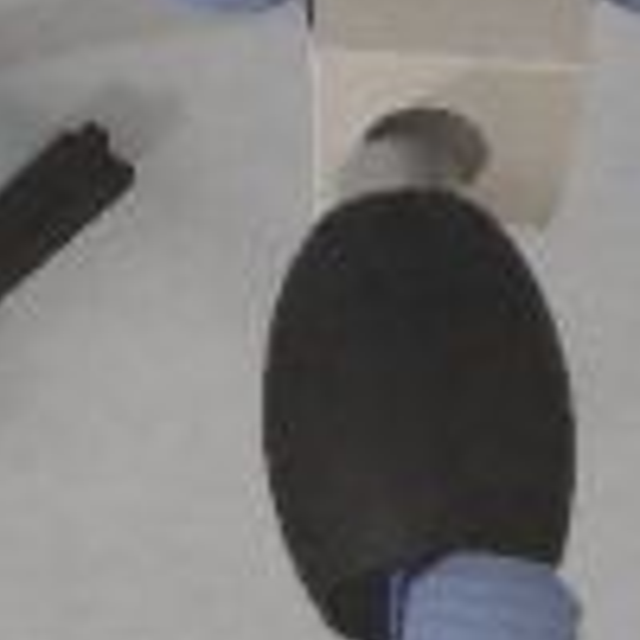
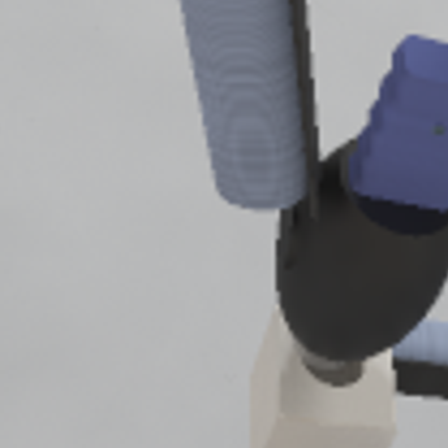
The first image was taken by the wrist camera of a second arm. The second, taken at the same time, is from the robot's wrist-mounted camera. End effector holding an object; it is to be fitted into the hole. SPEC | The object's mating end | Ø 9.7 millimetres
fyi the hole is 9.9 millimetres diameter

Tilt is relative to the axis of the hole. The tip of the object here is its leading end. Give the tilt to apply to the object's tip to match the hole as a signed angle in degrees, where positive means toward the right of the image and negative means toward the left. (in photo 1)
+5°
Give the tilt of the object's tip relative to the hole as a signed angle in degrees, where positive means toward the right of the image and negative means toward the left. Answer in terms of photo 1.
-5°
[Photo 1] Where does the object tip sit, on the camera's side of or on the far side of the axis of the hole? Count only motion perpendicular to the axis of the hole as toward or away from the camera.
far side
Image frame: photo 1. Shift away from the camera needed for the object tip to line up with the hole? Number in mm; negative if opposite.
-2
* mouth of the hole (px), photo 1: (424, 153)
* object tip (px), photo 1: (396, 177)
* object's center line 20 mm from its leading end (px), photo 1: (415, 395)
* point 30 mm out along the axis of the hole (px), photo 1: (420, 490)
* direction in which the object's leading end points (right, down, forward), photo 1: [-0.08, -0.90, 0.43]
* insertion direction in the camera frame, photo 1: [0.00, -0.89, 0.45]
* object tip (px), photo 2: (322, 342)
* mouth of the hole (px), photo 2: (333, 359)
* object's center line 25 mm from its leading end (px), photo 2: (371, 241)
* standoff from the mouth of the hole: 1 mm
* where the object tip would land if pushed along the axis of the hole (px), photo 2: (320, 345)
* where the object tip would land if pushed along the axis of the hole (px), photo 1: (396, 168)
